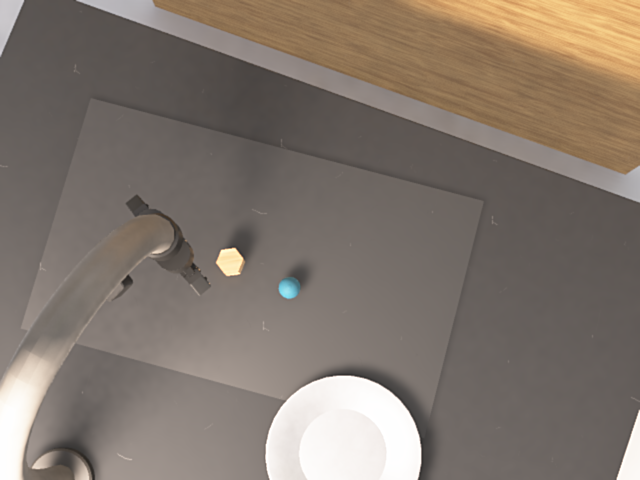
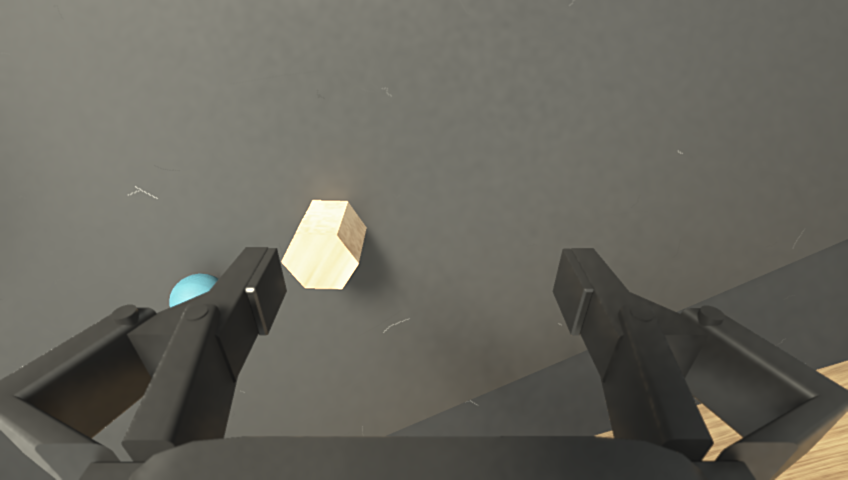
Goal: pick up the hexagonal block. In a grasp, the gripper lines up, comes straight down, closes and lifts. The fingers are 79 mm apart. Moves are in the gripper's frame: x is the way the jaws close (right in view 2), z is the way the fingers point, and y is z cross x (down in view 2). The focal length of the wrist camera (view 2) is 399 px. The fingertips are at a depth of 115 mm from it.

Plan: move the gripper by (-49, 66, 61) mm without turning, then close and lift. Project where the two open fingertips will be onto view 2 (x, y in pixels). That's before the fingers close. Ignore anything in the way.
(245, 300) and (402, 300)

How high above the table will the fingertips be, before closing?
42 mm

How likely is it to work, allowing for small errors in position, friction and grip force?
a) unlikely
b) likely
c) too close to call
a

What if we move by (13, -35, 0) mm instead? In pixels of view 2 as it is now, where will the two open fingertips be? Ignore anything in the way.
(310, 154) and (637, 155)

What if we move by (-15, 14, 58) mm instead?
(292, 215) and (477, 215)

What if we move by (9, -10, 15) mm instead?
(320, 214) and (577, 215)

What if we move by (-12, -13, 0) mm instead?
(230, 230) and (523, 231)
